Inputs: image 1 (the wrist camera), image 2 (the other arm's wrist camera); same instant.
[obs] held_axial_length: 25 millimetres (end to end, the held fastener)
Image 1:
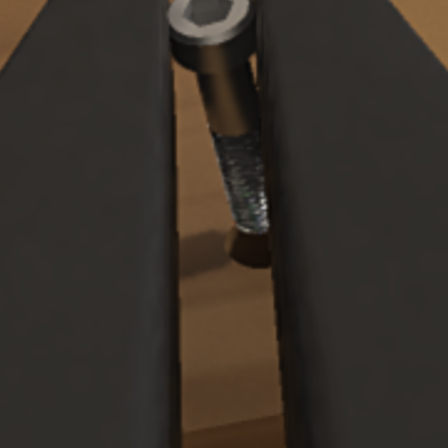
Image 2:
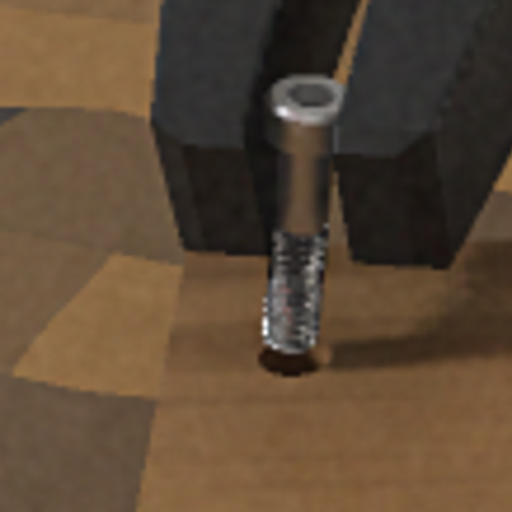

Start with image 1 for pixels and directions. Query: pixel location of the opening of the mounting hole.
(260, 242)
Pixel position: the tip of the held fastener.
(259, 214)
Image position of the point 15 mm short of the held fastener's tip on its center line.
(229, 95)
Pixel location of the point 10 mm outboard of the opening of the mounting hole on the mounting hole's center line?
(258, 164)
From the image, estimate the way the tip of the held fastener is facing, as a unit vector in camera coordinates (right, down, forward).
[0.21, 0.70, 0.68]
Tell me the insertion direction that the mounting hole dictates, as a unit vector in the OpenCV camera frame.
[0.06, 0.72, 0.69]
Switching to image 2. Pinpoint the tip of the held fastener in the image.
(290, 338)
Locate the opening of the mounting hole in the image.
(295, 356)
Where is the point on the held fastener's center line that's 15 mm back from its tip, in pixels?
(303, 195)
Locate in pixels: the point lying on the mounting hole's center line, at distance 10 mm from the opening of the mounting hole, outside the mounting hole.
(287, 261)
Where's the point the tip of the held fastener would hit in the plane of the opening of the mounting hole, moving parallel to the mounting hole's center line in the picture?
(292, 362)
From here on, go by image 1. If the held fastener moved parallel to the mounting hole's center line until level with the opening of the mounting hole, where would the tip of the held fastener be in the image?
(259, 234)
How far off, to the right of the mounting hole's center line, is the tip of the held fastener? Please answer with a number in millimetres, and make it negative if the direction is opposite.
0.0
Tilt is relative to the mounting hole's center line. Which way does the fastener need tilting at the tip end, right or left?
Left
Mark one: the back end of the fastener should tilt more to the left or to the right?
right
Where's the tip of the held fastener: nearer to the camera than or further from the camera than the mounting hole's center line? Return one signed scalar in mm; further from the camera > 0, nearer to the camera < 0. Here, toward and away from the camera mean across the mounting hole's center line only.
1.0
